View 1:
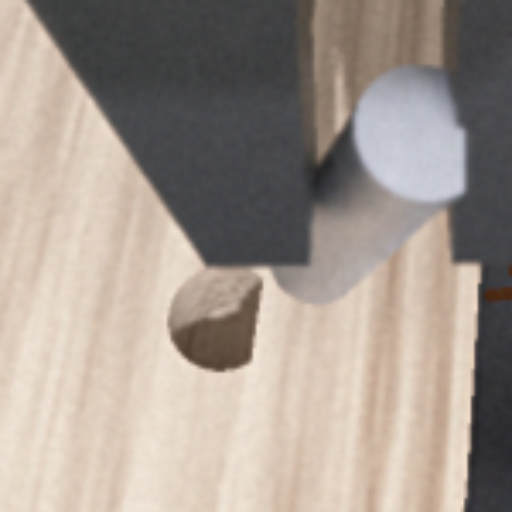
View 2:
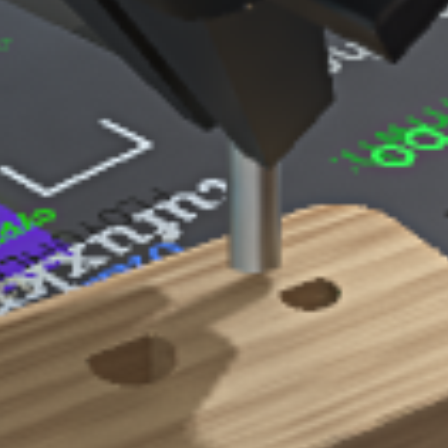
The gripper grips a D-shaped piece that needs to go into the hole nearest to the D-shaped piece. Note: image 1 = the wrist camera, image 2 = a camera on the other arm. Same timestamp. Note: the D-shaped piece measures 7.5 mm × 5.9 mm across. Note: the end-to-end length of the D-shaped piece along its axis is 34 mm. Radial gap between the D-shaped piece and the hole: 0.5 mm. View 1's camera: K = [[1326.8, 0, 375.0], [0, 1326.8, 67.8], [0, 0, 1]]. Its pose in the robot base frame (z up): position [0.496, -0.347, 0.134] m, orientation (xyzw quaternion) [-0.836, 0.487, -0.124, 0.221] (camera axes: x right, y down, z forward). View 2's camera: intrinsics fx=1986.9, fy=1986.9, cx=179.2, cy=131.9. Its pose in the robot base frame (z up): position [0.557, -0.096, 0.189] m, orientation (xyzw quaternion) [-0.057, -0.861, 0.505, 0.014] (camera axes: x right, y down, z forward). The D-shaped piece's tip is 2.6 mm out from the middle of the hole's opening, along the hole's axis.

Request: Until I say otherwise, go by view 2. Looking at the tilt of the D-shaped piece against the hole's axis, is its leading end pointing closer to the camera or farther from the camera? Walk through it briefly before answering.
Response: Leading end at (254, 264)
10 mm back along its center line: (253, 194)
If it were straight, that would be at (253, 203)
The difference has a component of 10.5 px farther from the camera
At about 3.81 px/mm, that's 10.5 / 3.81 = 2.8 mm
Its top leans asin(2.8 / 10) = 16° that way, so its leading end points closer to the camera
So: Closer

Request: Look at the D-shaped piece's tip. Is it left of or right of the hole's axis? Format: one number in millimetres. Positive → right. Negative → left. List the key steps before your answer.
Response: Leading end at (254, 264), hole at (309, 293)
Gap along the axis ≈ 2.6 mm
Pushed straight in, it lands at (254, 280)
Its miss has a component of 54.8 px left
Scale that way ≈ 7.26 px/mm
Offset = 54.8 / 7.26 = 7.5 mm
So: -7.5

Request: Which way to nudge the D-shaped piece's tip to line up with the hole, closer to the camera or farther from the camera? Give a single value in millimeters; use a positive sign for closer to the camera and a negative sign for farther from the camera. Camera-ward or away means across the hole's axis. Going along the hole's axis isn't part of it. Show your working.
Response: View 2: leading end at (254, 264), hole at (309, 293)
View 1: leading end at (316, 256), hole at (223, 316)
Let g be the gap along the axis, d the offset away from view 2's camera, and s the offset to the right in view 2
s ≈ -7.5 mm
In view 2 it looks 3.9 mm out along the axis: 0.83 g + 0.56 d + 0.01 s = 3.9
In view 1 it looks 2.0 mm out along the axis: 0.34 g - 0.8 d - 0.49 s = 2.0
Solving: g = 2.6 mm, d = 3.2 mm
So: +3.2

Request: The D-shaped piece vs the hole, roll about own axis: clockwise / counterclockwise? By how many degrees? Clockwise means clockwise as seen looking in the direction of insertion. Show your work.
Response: Across its leading end, its midline runs from (233, 269) to (275, 259)
Matched to the hole, that would run from (231, 269) to (277, 260)
So it's rolled about 6° counterclockwise
So: 6° counterclockwise
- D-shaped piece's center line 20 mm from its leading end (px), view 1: (369, 194)
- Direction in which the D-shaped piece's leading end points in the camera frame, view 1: [-0.21, 0.32, 0.92]
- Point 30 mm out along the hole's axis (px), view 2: (309, 100)
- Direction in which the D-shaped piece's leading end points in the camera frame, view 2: [0.02, 0.97, 0.23]
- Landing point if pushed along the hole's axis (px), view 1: (318, 268)
